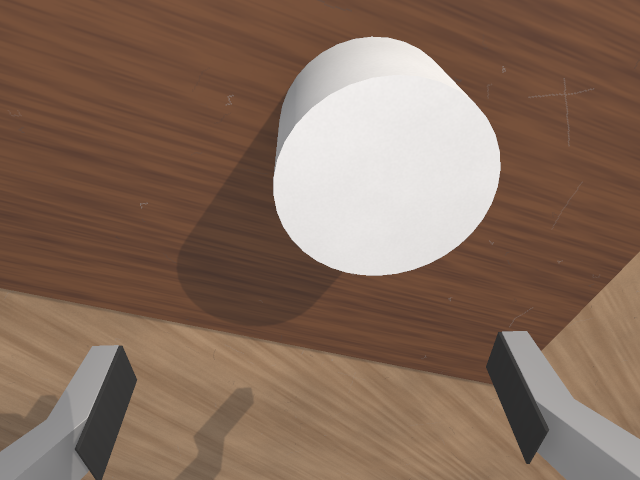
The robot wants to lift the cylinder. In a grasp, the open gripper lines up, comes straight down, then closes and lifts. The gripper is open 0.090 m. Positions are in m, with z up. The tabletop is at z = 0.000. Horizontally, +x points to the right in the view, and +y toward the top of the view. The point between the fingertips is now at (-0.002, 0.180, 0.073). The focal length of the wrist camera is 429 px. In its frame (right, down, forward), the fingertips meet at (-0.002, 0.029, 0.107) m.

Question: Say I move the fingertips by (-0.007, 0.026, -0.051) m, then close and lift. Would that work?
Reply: No

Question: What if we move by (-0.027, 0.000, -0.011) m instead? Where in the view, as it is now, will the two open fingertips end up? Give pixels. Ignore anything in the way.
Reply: (40, 331) and (377, 319)

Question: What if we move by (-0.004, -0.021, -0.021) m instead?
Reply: (157, 348) and (440, 338)

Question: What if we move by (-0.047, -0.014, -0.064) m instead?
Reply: (69, 251) and (304, 244)

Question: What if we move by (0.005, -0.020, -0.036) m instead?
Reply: (193, 312) and (452, 303)

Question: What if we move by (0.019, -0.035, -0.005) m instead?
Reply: (230, 417) and (520, 406)

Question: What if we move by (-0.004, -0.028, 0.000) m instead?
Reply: (142, 425) and (455, 412)

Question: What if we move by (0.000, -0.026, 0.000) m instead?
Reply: (154, 420) and (469, 408)
